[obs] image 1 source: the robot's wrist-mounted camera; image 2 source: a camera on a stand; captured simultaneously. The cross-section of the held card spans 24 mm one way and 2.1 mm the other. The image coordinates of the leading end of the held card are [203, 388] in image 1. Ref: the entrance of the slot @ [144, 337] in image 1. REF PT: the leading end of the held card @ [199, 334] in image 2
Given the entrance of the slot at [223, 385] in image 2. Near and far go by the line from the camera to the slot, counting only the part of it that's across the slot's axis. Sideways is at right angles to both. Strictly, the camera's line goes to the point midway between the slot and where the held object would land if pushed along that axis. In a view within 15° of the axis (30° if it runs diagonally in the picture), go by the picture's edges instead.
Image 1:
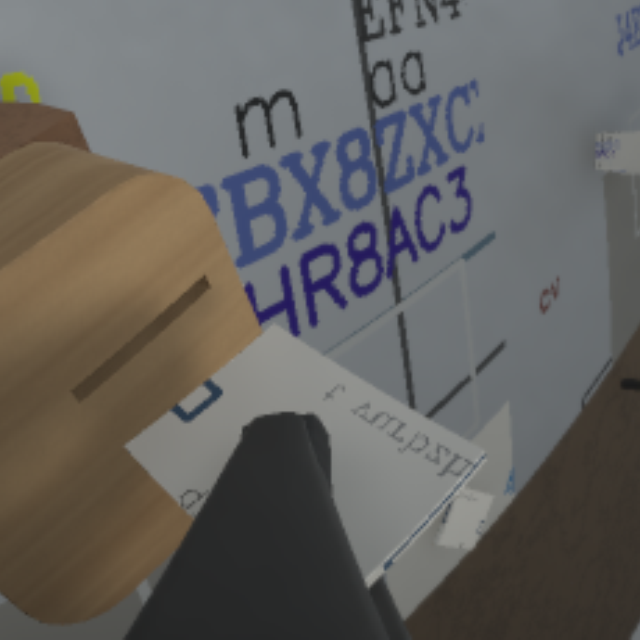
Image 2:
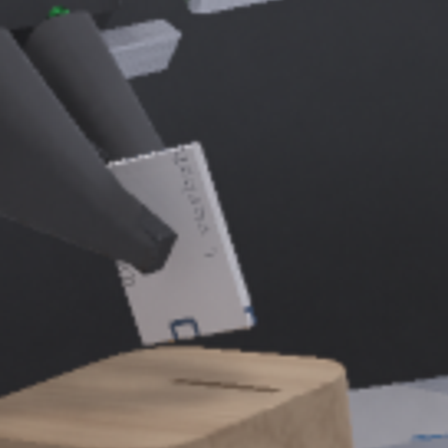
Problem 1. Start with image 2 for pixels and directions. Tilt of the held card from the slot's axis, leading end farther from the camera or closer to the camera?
closer

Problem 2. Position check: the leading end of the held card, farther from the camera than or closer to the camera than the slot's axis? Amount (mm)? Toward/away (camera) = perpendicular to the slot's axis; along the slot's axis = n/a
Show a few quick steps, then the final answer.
Image 2: leading end at [199, 334], slot at [223, 385]
Image 1: leading end at [203, 388], slot at [144, 337]
Let g be the gap along the axis, d the offset away from image 2's camera, and s the offset to the right in image 2
s ≈ -3.1 mm
In image 2 it looks 9.2 mm out along the axis: 0.97 g + 0.25 d = 9.2
In image 1 it looks 9.0 mm out along the axis: 0.7 g - 0.69 d - 0.2 s = 9.0
Solving: g = 10.0 mm, d = -2.0 mm
=> closer, 2.0 mm

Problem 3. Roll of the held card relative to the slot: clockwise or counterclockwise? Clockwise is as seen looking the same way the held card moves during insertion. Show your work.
Across its leading end, its midline runs from [147, 343] to [253, 325]
Matched to the slot, that would run from [150, 341] to [250, 327]
So it's rolled about 4° counterclockwise
=> counterclockwise

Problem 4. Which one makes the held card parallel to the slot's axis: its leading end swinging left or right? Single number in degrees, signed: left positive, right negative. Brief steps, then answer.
Leading end at [199, 334]
30 mm back along its center line: [145, 167]
If it were straight, that would be at [177, 162]
The difference has a component of 32.3 px left
At about 5.94 px/mm, that's 32.3 / 5.94 = 5.4 mm
Its back end leans asin(5.4 / 30) = 10° that way, so its leading end points right
=> +10

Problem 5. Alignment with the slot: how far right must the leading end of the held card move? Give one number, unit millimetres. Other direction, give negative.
+3.1

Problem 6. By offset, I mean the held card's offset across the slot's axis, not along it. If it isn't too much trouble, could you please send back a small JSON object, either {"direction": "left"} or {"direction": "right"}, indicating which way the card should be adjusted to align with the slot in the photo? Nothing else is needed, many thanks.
{"direction": "right"}
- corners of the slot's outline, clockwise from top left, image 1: [70, 390], [205, 274], [211, 287], [79, 403]
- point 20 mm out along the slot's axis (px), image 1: [261, 394]
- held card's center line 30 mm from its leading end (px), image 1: [392, 532]
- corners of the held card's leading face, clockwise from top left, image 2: [143, 345], [150, 341], [256, 323], [249, 327]
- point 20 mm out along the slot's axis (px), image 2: [209, 273]
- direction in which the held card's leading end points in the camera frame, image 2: [0.30, 0.94, 0.17]
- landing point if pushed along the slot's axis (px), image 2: [206, 390]
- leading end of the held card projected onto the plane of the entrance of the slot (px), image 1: [150, 360]
